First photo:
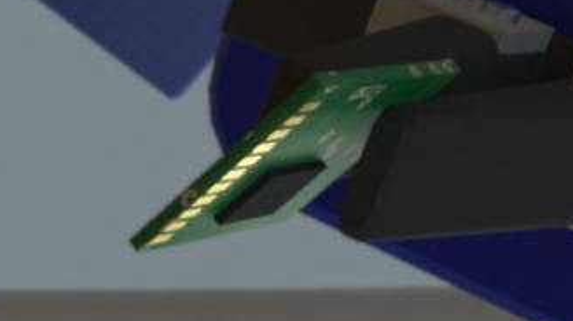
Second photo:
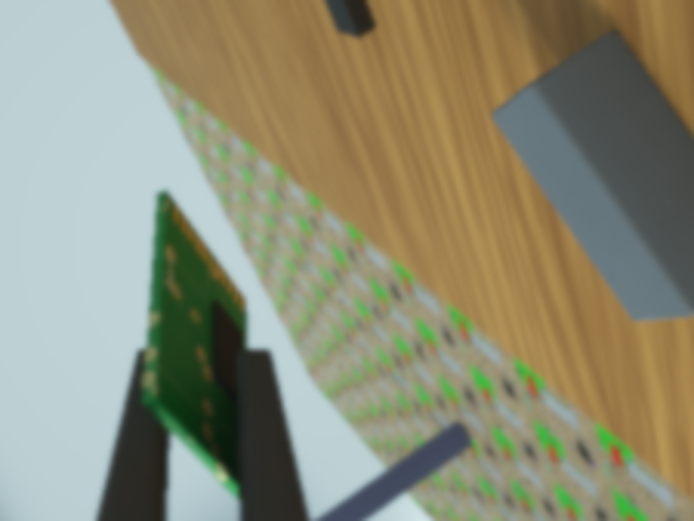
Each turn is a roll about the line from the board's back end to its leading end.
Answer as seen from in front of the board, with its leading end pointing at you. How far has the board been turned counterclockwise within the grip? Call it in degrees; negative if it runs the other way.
-28
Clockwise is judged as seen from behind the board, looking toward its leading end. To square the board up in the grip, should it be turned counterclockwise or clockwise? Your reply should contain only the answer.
Clockwise
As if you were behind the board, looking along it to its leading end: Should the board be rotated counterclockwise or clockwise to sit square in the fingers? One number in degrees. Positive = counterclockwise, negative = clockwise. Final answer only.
-28
